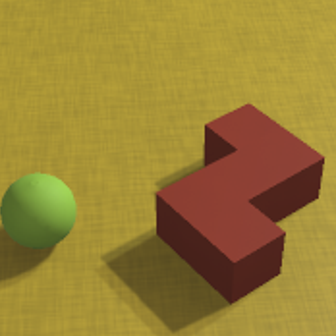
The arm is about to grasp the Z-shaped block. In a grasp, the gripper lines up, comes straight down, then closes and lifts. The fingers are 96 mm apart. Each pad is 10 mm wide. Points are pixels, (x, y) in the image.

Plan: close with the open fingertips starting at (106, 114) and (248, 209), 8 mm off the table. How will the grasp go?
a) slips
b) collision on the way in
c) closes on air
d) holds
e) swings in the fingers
b
